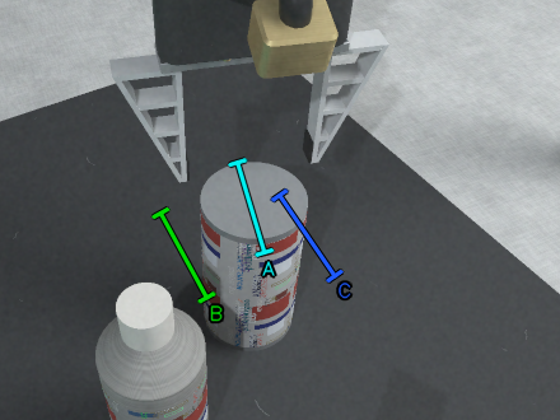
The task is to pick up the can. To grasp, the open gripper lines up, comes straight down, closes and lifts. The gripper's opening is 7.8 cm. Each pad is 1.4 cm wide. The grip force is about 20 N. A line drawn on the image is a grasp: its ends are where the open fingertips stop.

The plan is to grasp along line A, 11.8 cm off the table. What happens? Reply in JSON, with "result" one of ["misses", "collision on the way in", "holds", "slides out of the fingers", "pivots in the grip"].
{"result": "holds"}
